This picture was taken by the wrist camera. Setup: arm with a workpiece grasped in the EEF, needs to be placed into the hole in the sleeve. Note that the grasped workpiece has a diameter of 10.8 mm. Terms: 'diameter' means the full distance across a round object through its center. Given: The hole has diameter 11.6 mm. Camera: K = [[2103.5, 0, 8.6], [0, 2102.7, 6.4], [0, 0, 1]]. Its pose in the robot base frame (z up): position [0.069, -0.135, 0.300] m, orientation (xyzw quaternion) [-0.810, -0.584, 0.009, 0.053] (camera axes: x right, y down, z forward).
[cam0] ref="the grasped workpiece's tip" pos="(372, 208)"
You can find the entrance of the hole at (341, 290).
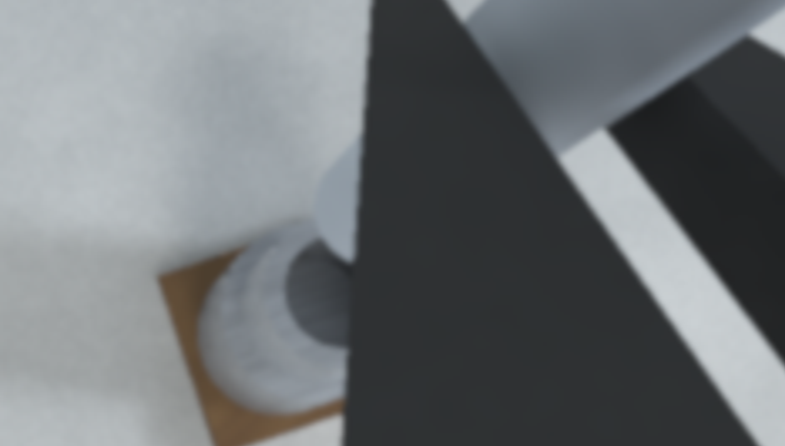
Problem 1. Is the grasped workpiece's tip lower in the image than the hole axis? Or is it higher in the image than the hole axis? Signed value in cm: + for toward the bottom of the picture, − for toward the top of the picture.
-0.55
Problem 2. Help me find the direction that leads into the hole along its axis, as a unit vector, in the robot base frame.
[0.15, 0.00, -0.99]
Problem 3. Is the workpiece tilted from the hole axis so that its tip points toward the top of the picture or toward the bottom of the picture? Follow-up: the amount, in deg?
0 deg
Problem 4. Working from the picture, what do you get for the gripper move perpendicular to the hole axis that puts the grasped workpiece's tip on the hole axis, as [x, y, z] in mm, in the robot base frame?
[5.2, -1.8, 0.8]
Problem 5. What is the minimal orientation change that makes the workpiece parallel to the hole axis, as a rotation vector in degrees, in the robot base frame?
[0, 0, 0]
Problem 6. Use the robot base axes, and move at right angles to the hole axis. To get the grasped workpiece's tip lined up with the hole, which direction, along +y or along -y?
-y
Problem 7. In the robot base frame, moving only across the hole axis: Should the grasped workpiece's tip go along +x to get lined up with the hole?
yes
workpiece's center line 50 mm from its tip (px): (493, 105)
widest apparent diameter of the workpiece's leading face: 118 px
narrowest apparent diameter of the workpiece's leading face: 113 px
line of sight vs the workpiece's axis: 13 deg
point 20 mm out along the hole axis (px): (374, 267)
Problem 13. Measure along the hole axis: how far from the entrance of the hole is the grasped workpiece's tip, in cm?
Hard to tell from nearly end-on: probably 1.50 to 3.80 cm. A look from the side would settle it.
